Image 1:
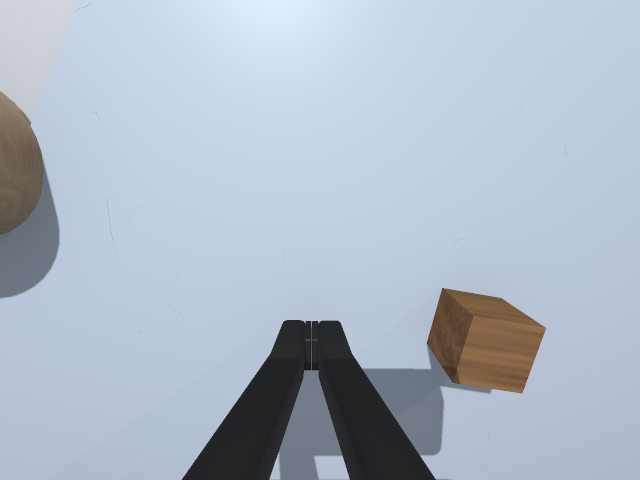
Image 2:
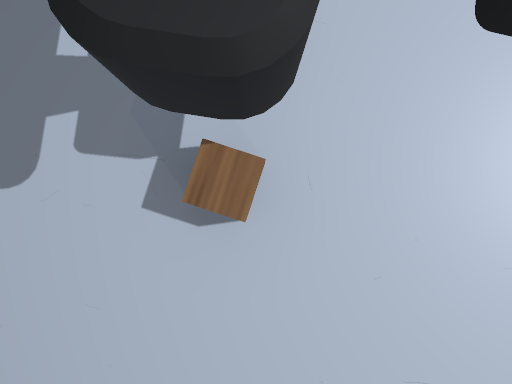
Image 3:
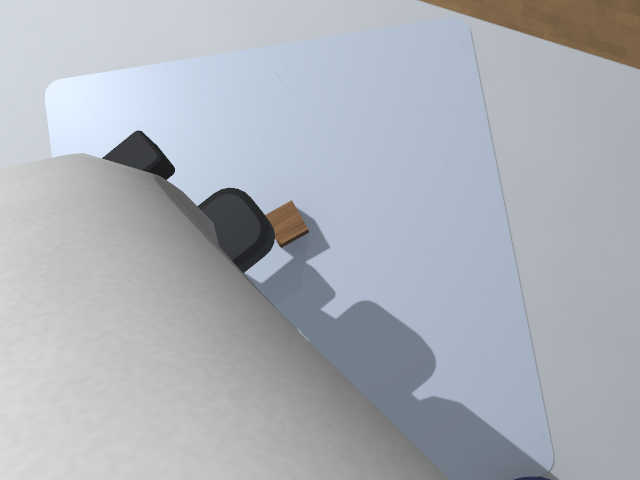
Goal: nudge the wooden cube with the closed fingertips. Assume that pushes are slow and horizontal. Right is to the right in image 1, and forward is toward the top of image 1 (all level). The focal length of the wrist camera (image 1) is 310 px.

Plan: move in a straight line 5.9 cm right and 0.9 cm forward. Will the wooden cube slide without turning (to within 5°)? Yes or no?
No

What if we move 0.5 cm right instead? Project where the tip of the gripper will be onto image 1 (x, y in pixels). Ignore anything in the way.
(325, 334)

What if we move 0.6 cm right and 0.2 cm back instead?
(327, 339)
